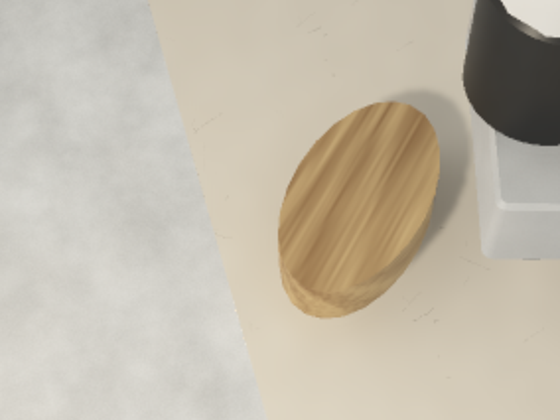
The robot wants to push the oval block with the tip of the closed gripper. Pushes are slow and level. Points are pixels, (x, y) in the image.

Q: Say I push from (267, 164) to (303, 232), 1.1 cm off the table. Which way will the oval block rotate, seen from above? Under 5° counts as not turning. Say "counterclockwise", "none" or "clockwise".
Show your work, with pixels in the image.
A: In the image, it goes mostly down.
The center of mass is at (359, 207). Projected to the push's height, it's at (359, 212).
The push's line passes left of the center of mass.
Pushing down, left of the center of mass, turns it counterclockwise.
Answer: counterclockwise
